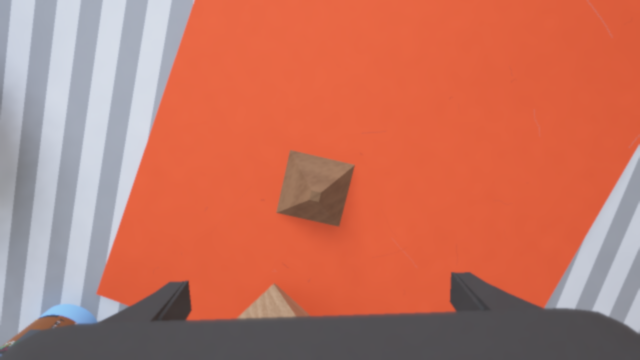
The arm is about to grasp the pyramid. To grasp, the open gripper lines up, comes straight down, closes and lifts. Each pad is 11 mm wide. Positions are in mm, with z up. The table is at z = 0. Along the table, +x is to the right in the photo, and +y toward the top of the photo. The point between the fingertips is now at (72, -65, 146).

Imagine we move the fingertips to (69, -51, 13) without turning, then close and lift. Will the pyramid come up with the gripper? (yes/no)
no

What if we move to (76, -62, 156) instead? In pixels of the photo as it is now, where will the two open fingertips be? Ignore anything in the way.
(192, 302) and (474, 293)

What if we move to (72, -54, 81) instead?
(229, 211) and (407, 205)
